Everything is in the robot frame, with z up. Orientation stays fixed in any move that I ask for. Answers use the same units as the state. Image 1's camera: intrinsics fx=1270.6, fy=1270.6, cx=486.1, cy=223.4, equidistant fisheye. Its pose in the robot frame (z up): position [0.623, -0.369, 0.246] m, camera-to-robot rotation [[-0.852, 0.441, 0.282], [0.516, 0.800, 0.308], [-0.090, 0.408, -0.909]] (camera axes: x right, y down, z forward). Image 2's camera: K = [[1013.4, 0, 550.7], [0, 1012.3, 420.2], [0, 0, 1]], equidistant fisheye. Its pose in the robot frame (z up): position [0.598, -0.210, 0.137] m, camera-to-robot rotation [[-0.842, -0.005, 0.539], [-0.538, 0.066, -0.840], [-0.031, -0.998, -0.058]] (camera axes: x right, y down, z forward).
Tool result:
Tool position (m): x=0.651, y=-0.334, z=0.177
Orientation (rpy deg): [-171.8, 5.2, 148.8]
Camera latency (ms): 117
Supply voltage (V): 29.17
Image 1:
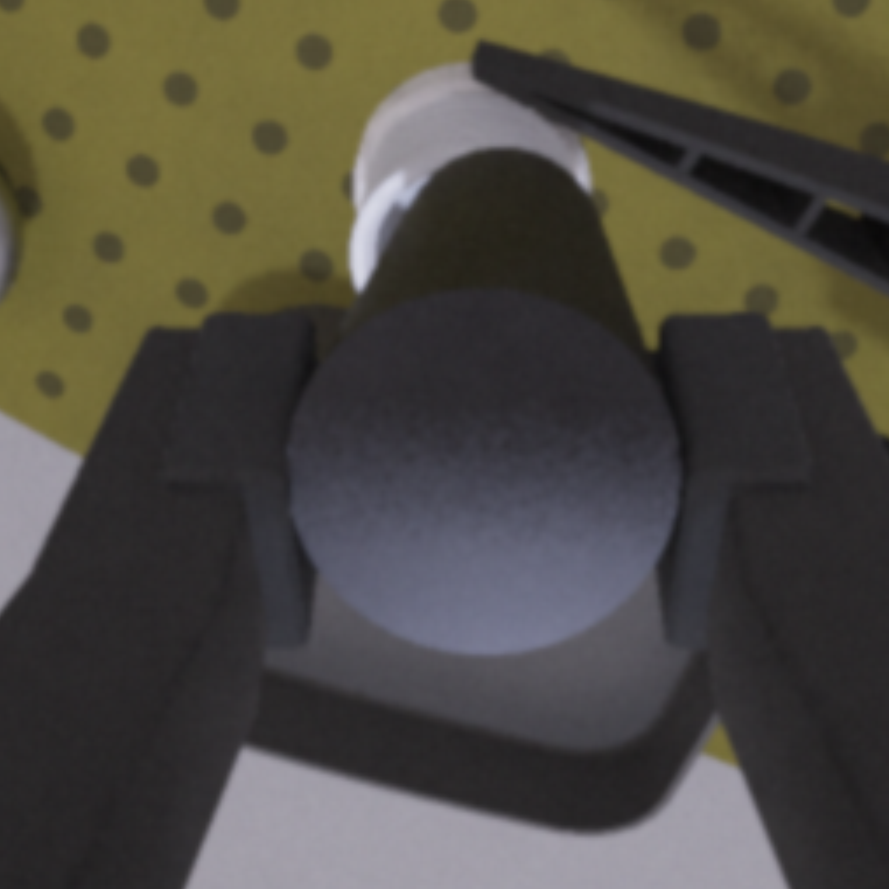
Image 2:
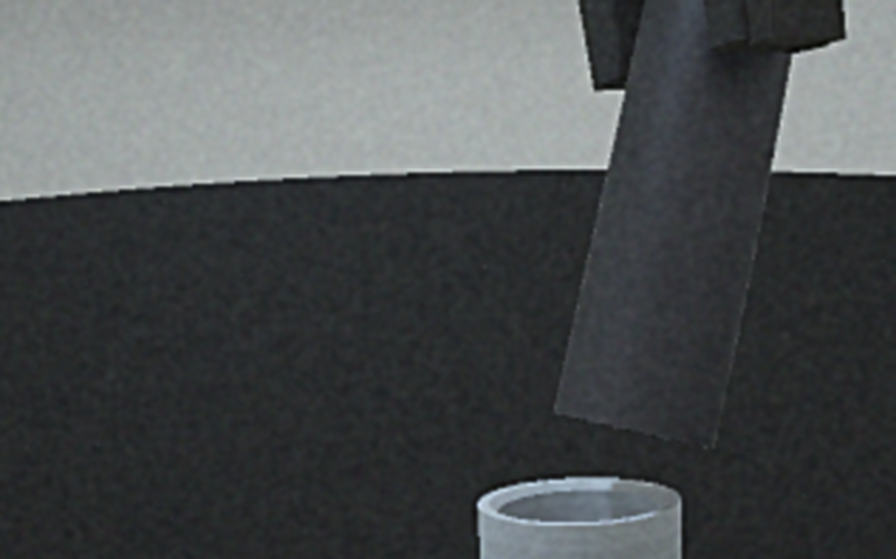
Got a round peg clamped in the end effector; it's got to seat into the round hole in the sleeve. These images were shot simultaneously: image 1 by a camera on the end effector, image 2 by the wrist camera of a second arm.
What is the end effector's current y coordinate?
-0.334

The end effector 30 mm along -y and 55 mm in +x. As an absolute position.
x=0.706, y=-0.364, z=0.177
